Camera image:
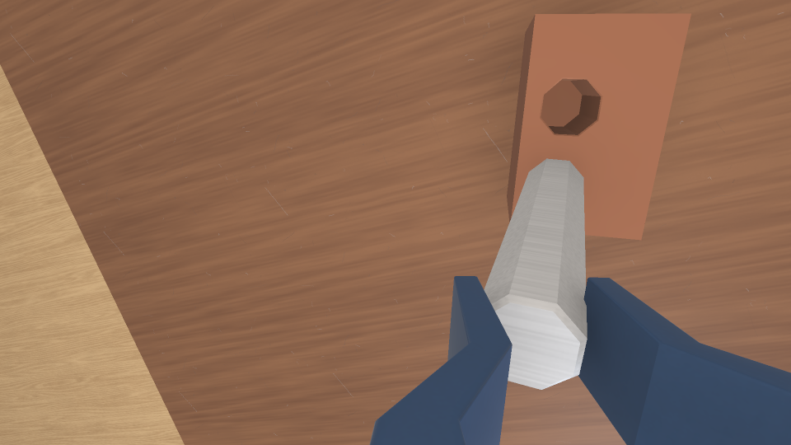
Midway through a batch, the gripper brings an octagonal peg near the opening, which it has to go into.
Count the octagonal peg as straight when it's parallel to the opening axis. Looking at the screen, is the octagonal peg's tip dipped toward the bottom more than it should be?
No
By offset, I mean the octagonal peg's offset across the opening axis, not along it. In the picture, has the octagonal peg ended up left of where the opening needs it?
Yes
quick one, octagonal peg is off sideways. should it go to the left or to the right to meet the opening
to the right
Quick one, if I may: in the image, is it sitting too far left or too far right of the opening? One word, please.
left
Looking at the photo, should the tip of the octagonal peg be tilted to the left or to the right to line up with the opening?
To the left.
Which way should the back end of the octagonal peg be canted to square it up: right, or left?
It should be canted right.
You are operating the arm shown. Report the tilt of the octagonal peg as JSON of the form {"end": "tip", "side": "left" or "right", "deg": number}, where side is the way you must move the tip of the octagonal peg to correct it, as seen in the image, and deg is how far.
{"end": "tip", "side": "left", "deg": 9}
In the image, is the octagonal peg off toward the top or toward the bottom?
Bottom
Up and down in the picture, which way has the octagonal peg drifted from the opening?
Down
